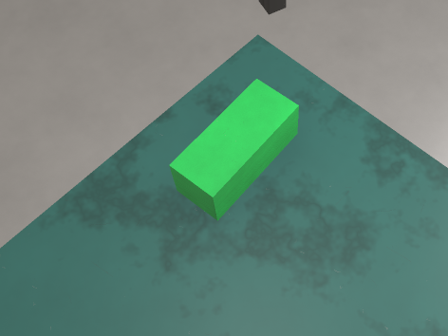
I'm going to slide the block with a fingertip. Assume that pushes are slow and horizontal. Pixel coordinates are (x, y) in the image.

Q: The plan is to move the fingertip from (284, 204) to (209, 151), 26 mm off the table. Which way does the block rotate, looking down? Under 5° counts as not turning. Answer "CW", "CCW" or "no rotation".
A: CW
